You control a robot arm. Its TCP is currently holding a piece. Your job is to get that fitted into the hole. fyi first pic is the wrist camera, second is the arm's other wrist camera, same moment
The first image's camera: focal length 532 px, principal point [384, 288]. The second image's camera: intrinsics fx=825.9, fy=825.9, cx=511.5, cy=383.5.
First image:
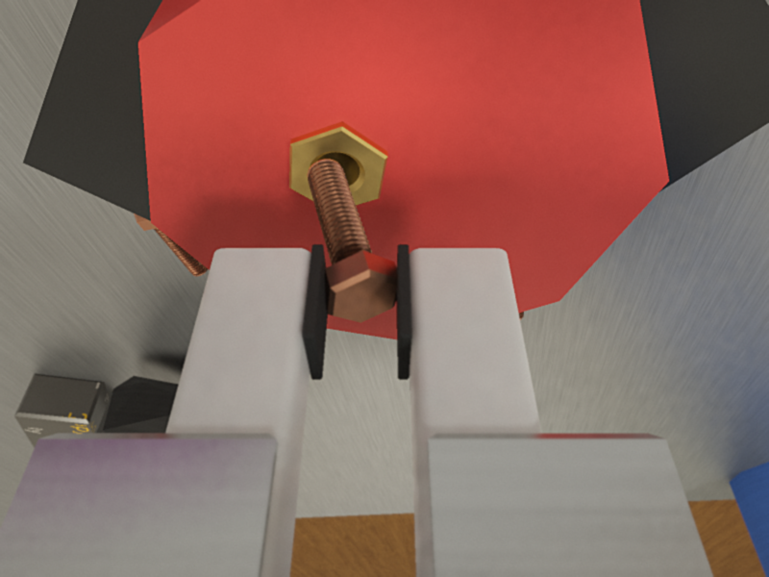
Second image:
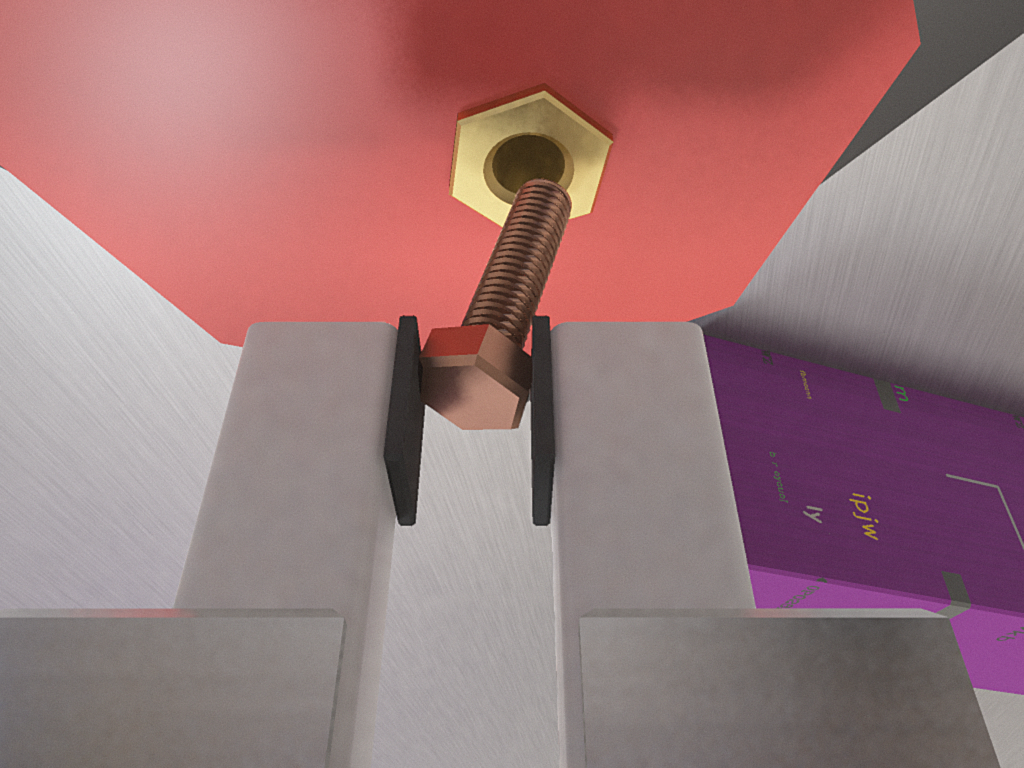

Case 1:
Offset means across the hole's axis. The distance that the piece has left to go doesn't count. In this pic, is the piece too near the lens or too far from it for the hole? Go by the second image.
Too far
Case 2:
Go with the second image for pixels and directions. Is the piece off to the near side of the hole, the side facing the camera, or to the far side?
far
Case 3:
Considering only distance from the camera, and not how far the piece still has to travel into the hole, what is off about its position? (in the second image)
It is too far from the camera
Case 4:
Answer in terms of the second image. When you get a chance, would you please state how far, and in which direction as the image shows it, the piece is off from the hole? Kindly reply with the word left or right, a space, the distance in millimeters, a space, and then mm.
right 1.6 mm
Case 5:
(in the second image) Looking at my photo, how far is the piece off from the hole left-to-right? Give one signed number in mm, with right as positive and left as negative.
+1.6 mm
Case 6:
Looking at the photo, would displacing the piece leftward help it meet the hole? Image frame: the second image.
Yes
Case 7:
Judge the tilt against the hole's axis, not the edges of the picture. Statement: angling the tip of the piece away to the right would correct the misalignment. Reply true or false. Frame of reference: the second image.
false
